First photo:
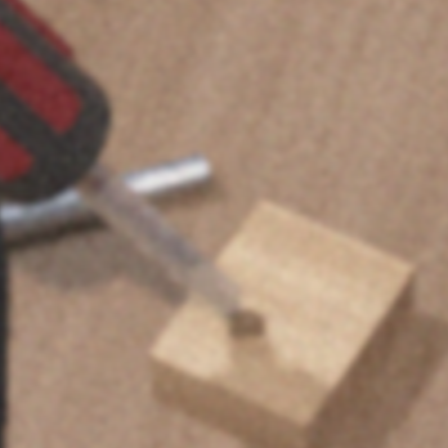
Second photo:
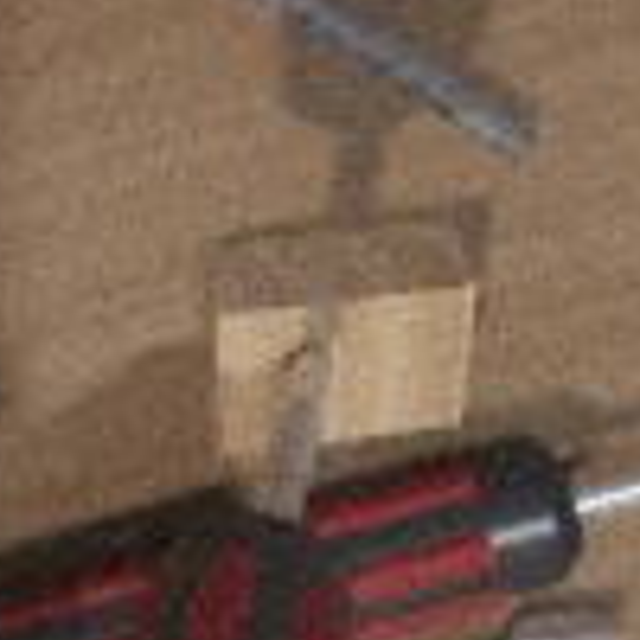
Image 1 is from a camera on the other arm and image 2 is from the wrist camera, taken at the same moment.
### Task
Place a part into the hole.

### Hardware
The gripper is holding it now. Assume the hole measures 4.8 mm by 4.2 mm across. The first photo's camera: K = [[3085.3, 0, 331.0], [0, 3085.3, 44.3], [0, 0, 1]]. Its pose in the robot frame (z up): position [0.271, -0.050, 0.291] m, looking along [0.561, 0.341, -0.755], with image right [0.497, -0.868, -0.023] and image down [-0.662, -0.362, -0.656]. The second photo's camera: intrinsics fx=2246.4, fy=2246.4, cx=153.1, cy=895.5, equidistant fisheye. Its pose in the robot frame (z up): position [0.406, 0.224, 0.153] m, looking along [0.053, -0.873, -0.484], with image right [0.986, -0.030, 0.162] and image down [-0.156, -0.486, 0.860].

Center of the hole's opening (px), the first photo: (248, 325)
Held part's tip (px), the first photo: (227, 300)
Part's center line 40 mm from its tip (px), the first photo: (39, 132)
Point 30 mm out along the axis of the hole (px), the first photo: (235, 158)
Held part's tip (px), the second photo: (313, 366)
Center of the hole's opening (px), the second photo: (306, 361)
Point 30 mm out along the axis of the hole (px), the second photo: (374, 607)
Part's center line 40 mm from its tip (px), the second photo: (253, 602)
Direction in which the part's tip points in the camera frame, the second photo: [0.18, -0.66, 0.73]
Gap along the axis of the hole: 3 mm
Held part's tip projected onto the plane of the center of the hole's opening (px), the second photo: (307, 343)
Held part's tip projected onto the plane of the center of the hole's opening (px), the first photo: (228, 316)
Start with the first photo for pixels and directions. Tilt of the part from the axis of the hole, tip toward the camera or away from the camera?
Away
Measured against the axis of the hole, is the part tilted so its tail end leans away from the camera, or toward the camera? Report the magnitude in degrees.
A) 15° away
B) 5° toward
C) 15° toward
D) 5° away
B
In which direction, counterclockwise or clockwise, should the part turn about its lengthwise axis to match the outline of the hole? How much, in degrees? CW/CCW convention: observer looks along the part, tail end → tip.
Hard to tell from this view: somewhere between 25° clockwise and 8° counterclockwise. A closer look or another angle would help.
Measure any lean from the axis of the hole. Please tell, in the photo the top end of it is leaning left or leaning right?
left
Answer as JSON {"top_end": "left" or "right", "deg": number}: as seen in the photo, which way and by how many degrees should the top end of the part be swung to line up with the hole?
{"top_end": "right", "deg": 26}
